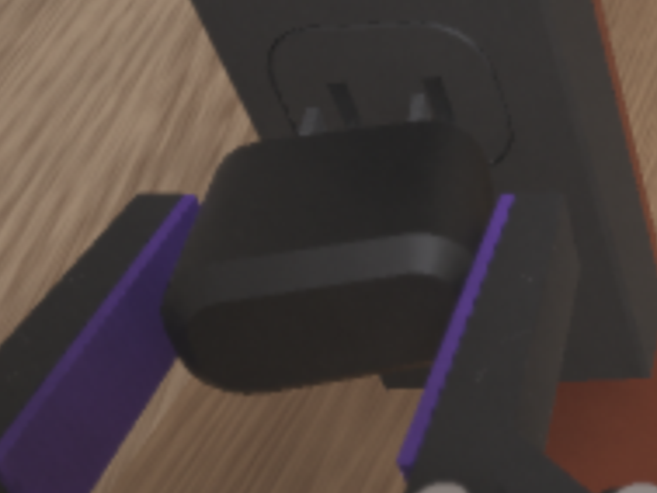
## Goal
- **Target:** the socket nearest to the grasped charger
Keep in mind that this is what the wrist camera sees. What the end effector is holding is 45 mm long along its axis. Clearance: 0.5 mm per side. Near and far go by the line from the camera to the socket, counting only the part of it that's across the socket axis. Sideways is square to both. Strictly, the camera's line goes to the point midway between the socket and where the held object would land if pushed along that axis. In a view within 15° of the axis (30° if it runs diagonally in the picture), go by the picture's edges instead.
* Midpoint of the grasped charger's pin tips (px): (372, 121)

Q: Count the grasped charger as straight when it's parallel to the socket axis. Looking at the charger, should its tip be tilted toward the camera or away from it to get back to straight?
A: toward

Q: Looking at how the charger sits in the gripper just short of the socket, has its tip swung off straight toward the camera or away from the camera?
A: Its tip has swung 14.5° away from the camera.

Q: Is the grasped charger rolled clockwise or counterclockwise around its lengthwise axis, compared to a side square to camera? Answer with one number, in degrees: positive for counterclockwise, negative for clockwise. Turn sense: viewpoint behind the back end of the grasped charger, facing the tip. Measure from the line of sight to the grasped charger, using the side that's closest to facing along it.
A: 23.0

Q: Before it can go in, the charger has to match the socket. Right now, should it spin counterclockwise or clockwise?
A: counterclockwise

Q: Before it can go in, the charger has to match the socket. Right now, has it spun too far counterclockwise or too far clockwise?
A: clockwise

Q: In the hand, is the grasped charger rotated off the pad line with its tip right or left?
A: Left
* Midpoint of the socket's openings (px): (392, 103)
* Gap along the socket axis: 0.0051 m
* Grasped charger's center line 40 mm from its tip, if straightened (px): (242, 343)
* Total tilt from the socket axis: 16.5°
